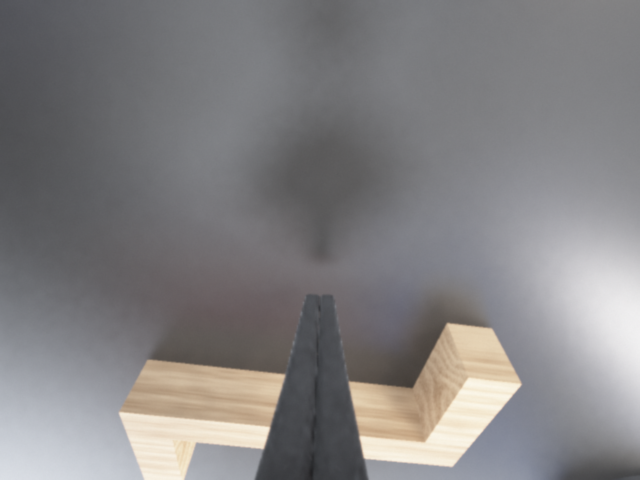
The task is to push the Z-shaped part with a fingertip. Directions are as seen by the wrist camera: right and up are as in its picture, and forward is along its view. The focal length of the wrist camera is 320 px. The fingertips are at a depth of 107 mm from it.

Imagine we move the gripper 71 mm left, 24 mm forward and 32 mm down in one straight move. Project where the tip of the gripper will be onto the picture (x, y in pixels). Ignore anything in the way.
[144, 370]

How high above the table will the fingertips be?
14 mm

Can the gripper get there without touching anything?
Yes

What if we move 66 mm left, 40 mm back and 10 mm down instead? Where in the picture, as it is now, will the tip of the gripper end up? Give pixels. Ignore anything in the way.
[2, 385]

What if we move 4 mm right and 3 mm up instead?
[331, 292]

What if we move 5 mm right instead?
[335, 302]
